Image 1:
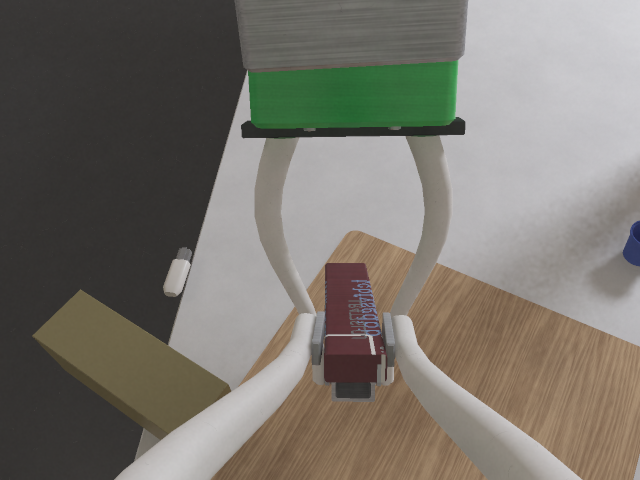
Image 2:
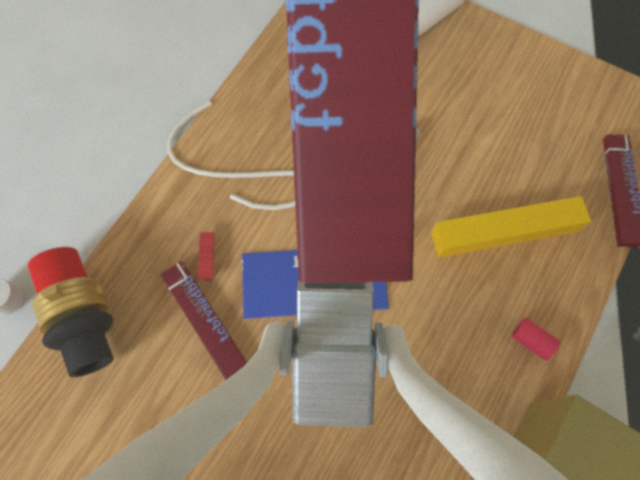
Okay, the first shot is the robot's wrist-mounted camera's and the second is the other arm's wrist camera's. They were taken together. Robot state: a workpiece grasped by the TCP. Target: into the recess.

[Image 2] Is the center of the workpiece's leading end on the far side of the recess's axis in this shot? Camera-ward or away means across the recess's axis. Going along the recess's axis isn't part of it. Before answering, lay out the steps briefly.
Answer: Image 2: tip at (355, 272), recess at (335, 282)
Image 1: tip at (345, 272), recess at (353, 390)
Let g be the gap along the axis, d the offset away from image 2's camera, and s the offset to the right in image 2
s ≈ 3.7 mm
In image 2 it looks 1.6 mm out along the axis: 0.93 g + 0.38 d = 1.6
In image 1 it looks -44.3 mm out along the axis: 0.49 g + 0.87 d - 0.02 s = -44.3
Solving: g = 29.2 mm, d = -67.3 mm
Answer: No
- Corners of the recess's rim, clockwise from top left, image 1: (335, 381), (371, 381), (370, 398), (335, 398)
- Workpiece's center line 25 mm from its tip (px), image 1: (347, 294)
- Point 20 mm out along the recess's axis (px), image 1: (353, 413)
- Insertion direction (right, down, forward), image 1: [0.05, -0.25, 0.97]
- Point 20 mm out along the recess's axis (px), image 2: (336, 212)
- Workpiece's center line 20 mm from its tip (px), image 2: (353, 132)
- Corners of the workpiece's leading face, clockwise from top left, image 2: (302, 263), (408, 261), (414, 281), (297, 283)
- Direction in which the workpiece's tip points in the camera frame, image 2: [0.03, 0.95, 0.30]
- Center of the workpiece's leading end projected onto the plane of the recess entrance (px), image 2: (350, 443)
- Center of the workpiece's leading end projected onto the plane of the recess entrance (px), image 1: (346, 251)

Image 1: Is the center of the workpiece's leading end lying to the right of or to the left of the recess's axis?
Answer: Left

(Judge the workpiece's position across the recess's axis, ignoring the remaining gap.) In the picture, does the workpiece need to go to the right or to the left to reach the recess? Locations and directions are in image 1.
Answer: It needs to go to the right.
